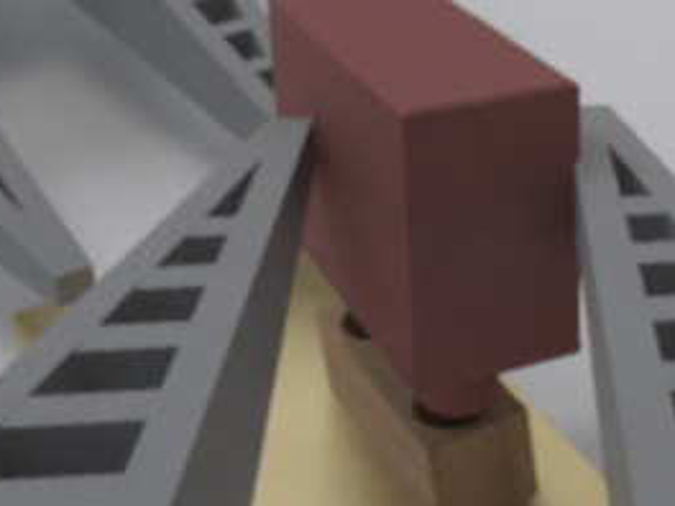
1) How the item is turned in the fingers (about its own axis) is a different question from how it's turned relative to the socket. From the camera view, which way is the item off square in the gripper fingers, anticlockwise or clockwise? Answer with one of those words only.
anticlockwise

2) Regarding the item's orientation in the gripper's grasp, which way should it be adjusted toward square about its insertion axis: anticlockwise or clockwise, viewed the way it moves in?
Clockwise

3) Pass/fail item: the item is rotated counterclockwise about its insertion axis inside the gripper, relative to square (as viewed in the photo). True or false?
True

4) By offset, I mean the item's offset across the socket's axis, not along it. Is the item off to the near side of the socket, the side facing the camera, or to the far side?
near

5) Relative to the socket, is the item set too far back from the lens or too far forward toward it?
Too far forward toward the lens, 3 mm.

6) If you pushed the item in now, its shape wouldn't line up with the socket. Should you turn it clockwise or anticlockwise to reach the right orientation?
Turn it anticlockwise.

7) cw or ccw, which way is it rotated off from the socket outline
cw

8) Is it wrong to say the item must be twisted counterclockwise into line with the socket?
No

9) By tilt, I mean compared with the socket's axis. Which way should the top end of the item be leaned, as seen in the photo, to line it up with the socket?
Left

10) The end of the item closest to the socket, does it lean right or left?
It leans left.

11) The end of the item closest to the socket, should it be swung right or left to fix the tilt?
It should be swung right.

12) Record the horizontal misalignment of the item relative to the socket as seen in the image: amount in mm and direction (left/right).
1 mm right

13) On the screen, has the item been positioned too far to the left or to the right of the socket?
It has been positioned too far to the right.

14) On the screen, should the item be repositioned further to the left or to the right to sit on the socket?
It should be repositioned further to the left.

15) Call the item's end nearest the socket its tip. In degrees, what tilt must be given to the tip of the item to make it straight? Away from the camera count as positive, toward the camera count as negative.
+4°

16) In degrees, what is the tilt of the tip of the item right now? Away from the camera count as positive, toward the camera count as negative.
-4°
